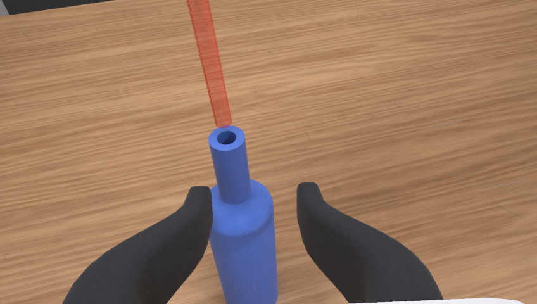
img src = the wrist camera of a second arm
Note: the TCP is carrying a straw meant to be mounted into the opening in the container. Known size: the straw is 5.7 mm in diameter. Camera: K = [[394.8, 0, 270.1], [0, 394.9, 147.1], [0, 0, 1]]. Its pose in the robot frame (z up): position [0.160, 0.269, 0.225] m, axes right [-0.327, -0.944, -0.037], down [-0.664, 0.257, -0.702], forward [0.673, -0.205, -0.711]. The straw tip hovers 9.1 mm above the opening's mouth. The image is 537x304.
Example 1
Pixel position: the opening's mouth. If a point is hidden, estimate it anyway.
(226, 137)

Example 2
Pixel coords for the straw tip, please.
(223, 122)

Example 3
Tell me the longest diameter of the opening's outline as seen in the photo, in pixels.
20 px

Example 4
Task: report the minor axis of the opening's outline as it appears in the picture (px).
13 px

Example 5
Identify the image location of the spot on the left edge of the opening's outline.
(216, 139)

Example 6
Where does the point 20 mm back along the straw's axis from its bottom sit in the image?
(213, 73)

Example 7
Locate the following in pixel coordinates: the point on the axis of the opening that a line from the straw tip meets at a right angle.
(223, 118)

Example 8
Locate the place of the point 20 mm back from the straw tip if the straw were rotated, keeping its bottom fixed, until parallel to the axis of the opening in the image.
(215, 72)

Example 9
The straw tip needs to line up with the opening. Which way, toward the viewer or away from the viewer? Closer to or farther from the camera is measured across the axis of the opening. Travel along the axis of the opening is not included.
Away

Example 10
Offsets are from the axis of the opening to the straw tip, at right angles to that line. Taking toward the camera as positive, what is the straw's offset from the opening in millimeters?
2.0 mm

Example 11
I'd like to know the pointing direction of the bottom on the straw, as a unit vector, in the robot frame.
[-0.01, -0.04, -1.00]

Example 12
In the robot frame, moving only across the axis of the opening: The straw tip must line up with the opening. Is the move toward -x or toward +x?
+x

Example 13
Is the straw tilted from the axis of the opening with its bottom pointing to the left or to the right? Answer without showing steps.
Right

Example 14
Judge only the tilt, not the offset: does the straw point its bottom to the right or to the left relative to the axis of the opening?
Right

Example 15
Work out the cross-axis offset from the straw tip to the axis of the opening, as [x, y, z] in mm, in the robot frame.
[2.0, -0.4, 0.0]

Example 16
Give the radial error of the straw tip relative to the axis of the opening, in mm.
2.0 mm
